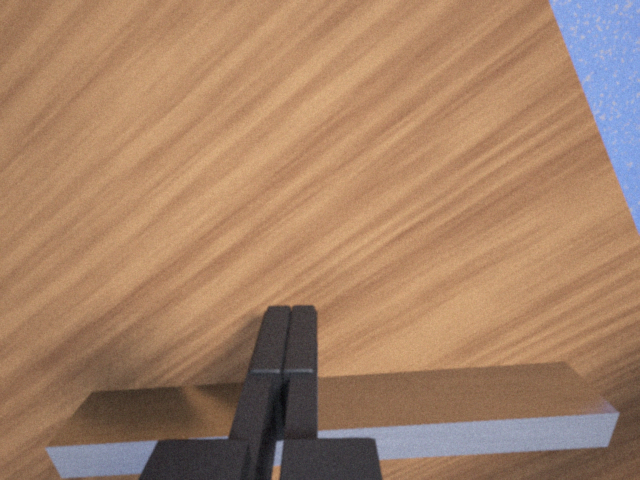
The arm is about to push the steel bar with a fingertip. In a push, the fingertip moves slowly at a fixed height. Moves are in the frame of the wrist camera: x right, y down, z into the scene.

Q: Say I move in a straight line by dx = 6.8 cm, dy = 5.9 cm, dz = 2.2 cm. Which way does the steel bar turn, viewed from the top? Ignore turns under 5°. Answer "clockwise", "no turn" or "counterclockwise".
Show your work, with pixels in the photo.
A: The push goes from [292, 335] to [451, 452].
In the photo, it goes mostly right.
The center of mass is at [326, 416]. Projected to the push's height, it's at [326, 422].
The push's line passes above the center of mass.
Pushing right, above the center of mass, turns it clockwise.
Answer: clockwise

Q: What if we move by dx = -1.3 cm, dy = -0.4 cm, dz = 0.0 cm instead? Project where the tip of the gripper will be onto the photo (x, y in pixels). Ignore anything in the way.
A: [257, 324]

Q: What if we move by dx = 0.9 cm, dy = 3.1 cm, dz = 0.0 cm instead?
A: [317, 418]

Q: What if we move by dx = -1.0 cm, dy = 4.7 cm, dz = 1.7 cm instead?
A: [272, 433]

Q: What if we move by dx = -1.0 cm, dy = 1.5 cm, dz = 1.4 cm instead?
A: [270, 360]
